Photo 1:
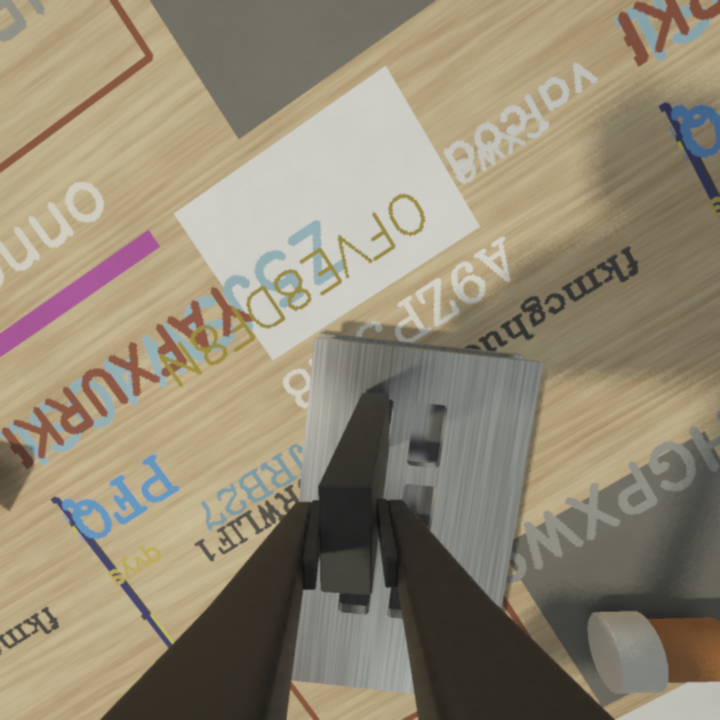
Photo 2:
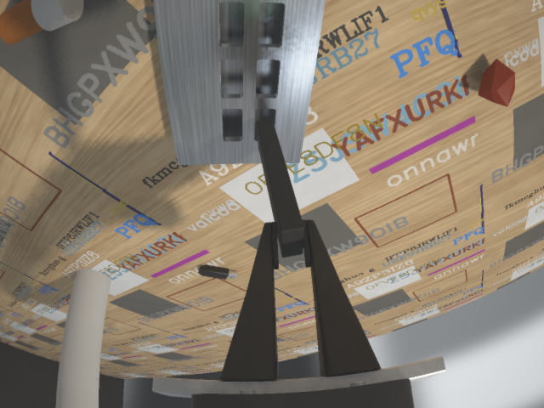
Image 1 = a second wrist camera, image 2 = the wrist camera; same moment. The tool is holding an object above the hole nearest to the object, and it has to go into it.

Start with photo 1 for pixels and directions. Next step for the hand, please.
Tilt the object's rear end 5.2° right, pivoting on its leading end. Roll it 6.6° clockwise, as seen from its rear end. Shift the object 4 mm away from the camera. Then push it straight in.
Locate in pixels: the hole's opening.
(374, 430)
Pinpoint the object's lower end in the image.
(375, 422)
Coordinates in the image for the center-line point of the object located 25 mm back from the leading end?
(369, 445)
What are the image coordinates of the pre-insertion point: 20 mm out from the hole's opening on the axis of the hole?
(375, 448)
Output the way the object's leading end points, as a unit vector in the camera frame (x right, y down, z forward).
[0.10, -0.14, 0.98]
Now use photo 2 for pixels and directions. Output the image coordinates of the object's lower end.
(265, 133)
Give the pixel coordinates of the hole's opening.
(264, 125)
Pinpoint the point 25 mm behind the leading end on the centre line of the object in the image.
(271, 160)
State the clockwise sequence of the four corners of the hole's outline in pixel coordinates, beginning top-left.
(255, 108), (276, 108), (273, 141), (254, 141)
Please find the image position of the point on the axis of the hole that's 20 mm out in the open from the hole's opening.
(266, 145)
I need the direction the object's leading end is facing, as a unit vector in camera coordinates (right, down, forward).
[-0.17, -0.76, 0.63]
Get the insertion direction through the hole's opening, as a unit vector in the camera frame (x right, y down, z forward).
[-0.08, -0.77, 0.64]
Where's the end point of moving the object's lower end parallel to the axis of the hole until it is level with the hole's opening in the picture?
(264, 130)
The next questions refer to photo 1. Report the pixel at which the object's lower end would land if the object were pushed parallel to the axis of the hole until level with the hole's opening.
(375, 420)
